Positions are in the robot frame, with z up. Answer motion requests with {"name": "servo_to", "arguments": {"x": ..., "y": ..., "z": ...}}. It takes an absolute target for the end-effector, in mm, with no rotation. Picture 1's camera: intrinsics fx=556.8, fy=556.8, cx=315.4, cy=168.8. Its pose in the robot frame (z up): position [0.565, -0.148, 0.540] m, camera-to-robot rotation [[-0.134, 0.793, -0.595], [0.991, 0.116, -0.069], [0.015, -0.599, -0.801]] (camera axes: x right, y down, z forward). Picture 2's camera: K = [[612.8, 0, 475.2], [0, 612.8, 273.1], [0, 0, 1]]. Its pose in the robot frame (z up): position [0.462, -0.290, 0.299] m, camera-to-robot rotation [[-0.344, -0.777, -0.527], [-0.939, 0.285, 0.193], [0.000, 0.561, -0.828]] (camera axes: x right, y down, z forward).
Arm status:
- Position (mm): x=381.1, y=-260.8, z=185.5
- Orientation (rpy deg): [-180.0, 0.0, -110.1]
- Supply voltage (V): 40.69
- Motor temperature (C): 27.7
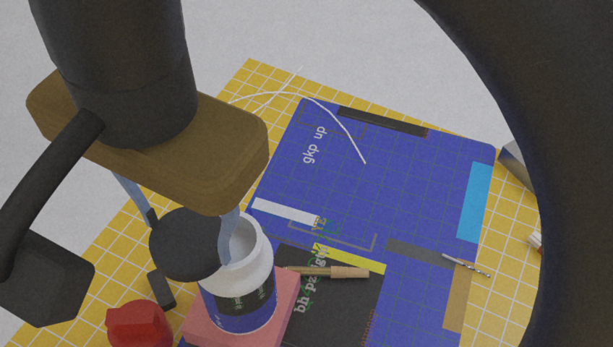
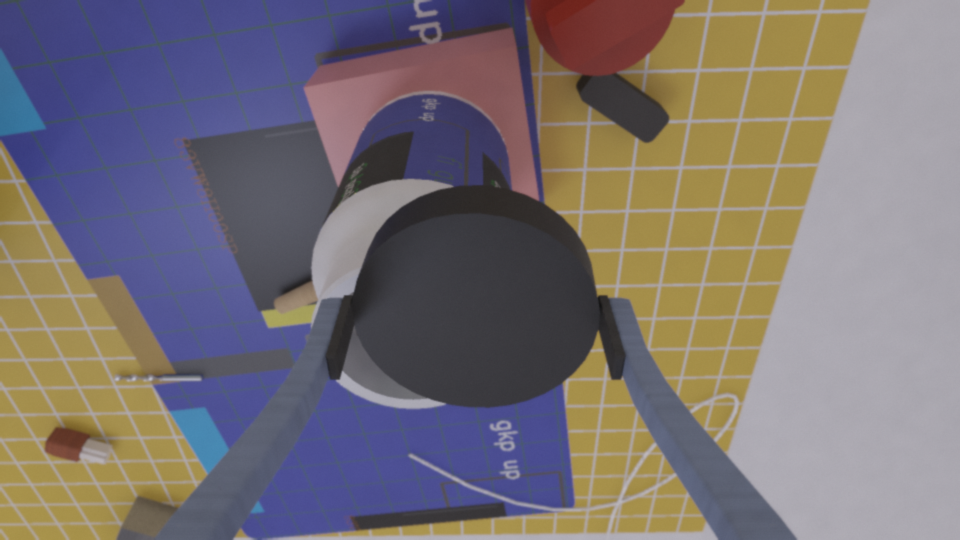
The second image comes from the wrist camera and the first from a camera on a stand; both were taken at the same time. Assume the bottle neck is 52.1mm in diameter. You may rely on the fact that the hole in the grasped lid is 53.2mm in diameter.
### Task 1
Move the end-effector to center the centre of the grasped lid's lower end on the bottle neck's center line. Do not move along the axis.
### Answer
{"name": "servo_to", "arguments": {"x": 367.8, "y": -236.1, "z": 185.5}}
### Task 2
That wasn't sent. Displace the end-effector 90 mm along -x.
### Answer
{"name": "servo_to", "arguments": {"x": 291.1, "y": -260.8, "z": 185.5}}
